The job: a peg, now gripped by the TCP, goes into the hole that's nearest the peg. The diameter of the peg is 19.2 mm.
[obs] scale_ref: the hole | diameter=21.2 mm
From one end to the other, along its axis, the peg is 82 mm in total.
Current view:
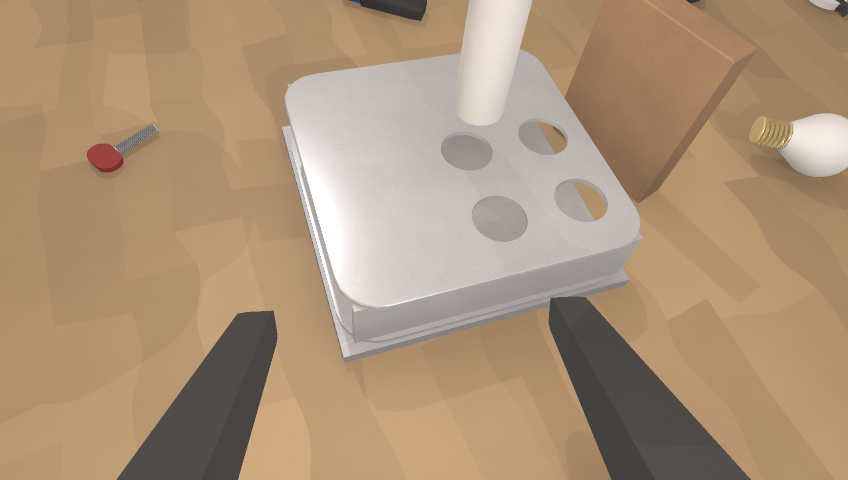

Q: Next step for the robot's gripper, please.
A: Shift the peg 5 mm nearer to the camera. Then push it straight in.
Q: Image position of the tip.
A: (477, 107)
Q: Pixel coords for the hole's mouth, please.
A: (466, 150)
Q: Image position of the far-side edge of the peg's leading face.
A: (481, 90)
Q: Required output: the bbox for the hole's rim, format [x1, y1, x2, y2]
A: [440, 131, 492, 170]
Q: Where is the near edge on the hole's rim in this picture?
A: (462, 169)
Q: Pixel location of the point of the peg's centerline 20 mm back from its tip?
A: (486, 64)
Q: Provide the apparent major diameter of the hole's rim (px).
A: 52
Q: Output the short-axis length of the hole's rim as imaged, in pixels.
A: 38
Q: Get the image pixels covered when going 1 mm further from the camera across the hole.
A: 1.8
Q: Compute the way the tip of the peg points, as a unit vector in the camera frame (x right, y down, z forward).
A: [-0.08, 0.54, 0.84]
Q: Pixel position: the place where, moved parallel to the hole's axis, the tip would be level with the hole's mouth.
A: (469, 142)
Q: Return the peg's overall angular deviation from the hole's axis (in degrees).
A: 1.4
